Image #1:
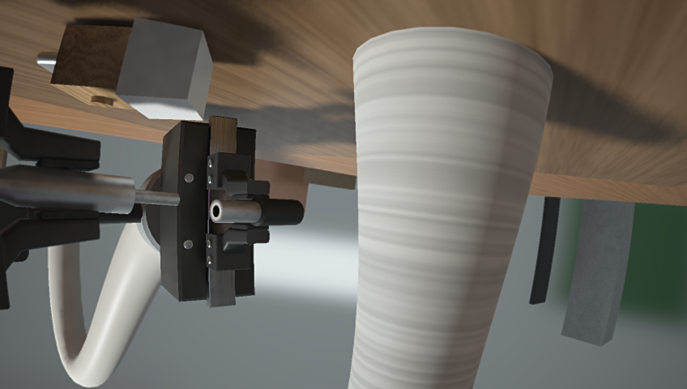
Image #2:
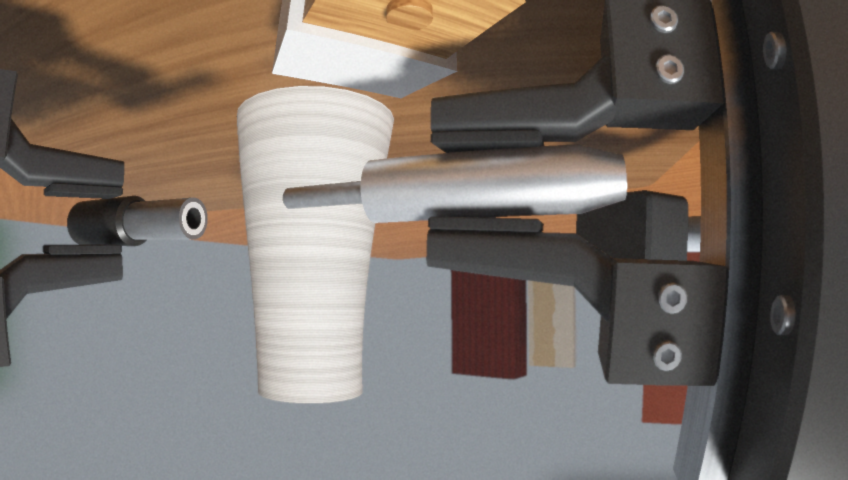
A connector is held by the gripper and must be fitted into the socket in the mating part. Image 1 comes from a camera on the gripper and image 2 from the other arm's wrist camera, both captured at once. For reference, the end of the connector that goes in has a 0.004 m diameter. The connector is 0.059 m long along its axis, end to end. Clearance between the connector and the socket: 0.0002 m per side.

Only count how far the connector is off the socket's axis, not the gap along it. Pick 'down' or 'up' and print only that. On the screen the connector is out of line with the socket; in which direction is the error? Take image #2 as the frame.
up

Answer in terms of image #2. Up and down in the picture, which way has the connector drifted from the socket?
Up

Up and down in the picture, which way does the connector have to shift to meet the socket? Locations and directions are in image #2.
Down

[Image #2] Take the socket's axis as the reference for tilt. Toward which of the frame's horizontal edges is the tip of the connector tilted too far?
Toward the bottom edge

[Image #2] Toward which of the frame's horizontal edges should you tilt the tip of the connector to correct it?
Toward the top edge

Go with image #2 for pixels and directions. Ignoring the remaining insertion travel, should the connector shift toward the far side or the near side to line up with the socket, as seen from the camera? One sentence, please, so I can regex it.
It should shift toward the near side.

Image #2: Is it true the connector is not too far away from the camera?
No

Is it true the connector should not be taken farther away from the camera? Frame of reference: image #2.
Yes
